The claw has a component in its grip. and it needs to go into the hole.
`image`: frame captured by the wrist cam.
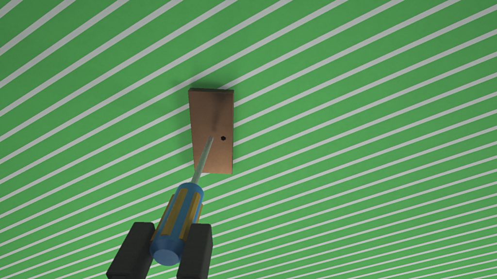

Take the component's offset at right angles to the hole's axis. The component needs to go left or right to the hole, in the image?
Right
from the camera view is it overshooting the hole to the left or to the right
to the left
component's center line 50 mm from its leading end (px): (199, 167)
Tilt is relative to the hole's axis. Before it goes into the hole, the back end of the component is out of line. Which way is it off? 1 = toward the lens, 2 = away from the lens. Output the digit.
1
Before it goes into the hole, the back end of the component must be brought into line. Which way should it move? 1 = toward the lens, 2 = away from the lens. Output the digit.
2
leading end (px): (211, 137)
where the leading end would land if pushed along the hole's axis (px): (212, 133)
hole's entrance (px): (223, 138)
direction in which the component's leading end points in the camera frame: [0.03, -0.44, 0.90]
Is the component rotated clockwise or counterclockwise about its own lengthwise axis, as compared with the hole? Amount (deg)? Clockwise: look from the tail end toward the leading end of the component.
Hard to tell from this view: somewhere between 15° clockwise and 39° counterclockwise. A closer look or another angle would help.
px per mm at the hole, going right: 1.0
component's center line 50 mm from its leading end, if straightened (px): (200, 170)
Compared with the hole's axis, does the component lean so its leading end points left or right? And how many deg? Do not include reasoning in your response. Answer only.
right, 1°
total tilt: 3°
